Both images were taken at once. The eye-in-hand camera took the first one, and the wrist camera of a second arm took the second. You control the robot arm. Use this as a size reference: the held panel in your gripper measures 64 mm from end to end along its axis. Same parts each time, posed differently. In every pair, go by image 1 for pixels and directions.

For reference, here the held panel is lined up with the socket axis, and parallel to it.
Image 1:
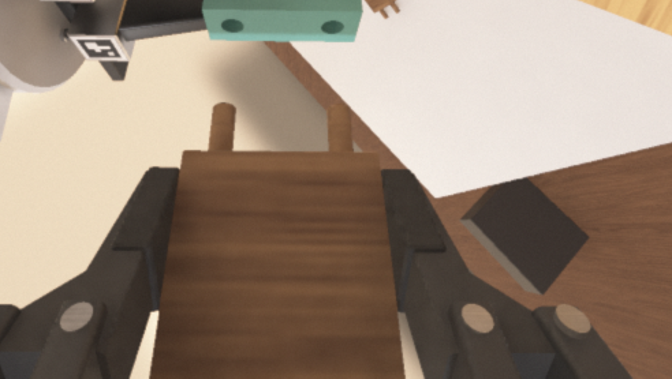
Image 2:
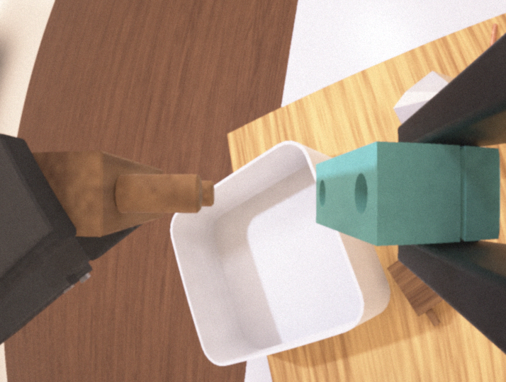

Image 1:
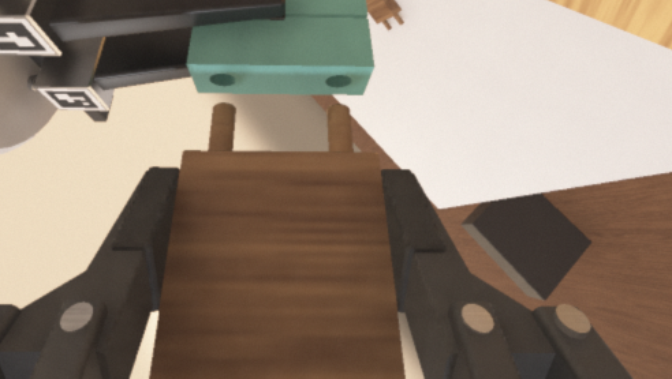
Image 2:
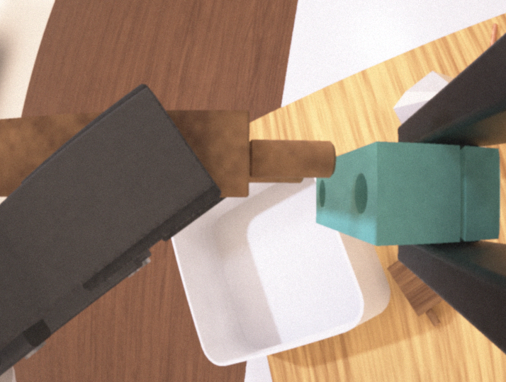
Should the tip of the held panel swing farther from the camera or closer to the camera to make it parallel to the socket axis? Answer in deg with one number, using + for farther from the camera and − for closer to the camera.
0

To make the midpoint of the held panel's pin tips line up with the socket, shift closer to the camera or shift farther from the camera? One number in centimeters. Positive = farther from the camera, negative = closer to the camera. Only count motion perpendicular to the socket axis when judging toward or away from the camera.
-0.61

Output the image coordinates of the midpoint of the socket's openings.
[280, 80]

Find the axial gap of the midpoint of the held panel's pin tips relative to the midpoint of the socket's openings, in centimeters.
0.52

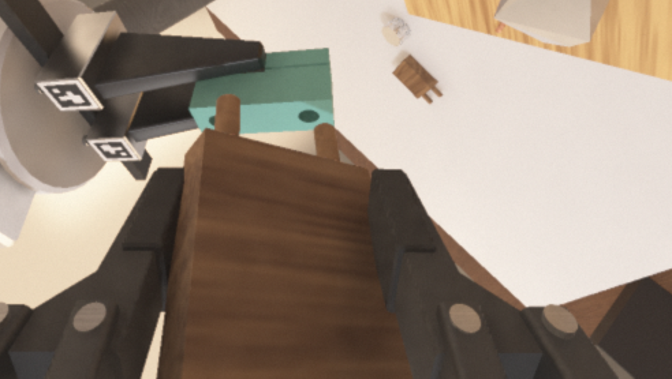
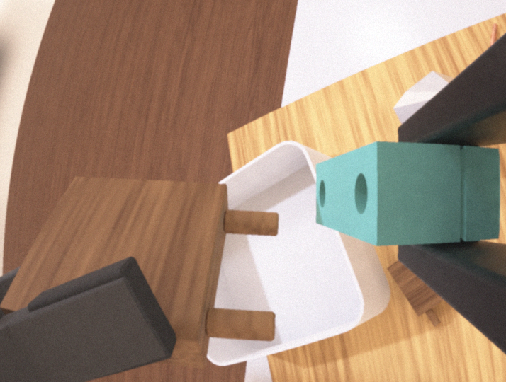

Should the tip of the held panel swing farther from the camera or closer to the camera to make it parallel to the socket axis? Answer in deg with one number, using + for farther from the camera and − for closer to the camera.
2

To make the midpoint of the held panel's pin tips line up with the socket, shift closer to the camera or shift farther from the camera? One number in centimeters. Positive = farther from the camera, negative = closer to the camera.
2.04

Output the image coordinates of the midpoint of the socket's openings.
[263, 119]

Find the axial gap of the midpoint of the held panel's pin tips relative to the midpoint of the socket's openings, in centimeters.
1.27
